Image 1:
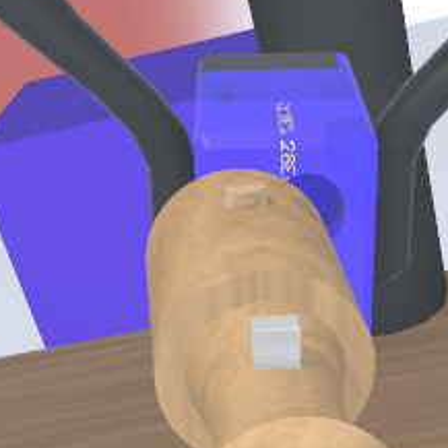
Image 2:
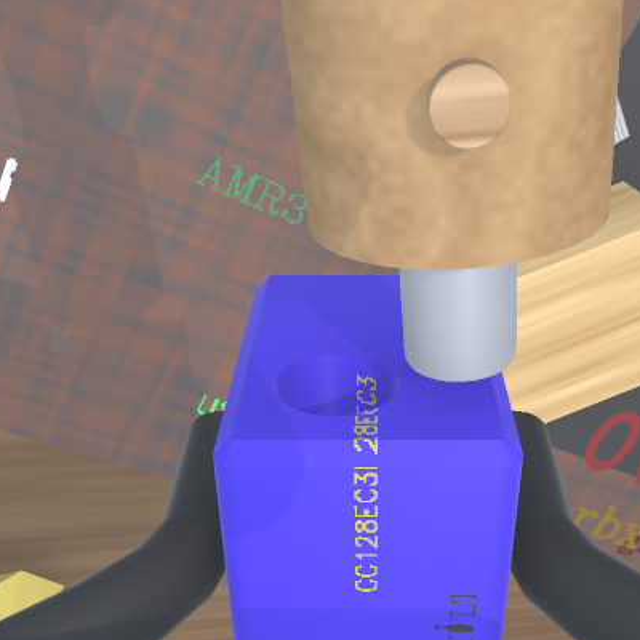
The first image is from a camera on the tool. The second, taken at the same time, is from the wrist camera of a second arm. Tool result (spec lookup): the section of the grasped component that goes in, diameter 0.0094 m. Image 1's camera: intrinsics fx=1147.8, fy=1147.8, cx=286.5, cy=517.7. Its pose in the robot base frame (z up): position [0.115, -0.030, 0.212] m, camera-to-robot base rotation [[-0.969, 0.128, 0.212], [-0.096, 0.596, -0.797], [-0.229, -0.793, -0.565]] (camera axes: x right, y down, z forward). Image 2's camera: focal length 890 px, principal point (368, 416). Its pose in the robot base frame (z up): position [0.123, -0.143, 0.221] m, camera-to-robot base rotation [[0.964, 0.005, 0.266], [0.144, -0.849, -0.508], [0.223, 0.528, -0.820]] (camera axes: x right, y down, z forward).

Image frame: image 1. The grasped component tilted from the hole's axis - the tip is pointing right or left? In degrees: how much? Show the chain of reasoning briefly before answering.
Tip at (229, 222)
50 mm back along its center line: (274, 408)
If it were straight, that would be at (233, 408)
The difference has a component of 40.2 px right
At about 10.08 px/mm, that's 40.2 / 10.08 = 4.0 mm
Its back end leans asin(4.0 / 50) = 5° that way, so its tip points left
Final answer: Left, 5 degrees
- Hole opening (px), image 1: (307, 212)
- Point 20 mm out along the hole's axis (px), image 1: (317, 271)
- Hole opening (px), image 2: (336, 383)
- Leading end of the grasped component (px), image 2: (460, 355)
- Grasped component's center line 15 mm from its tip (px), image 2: (455, 182)
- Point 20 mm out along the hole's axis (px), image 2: (331, 151)
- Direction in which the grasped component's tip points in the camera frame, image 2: [0.08, 0.85, 0.53]
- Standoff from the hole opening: 2.7 mm
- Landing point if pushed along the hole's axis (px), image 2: (458, 382)
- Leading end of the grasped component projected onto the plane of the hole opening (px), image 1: (229, 215)
